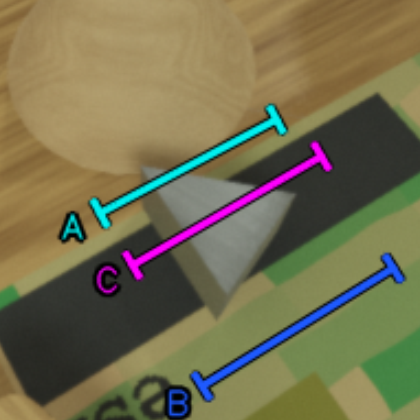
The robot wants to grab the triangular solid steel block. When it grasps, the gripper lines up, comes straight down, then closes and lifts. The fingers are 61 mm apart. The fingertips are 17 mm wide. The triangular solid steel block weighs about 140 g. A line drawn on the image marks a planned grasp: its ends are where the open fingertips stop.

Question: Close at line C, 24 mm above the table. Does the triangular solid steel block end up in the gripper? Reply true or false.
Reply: true
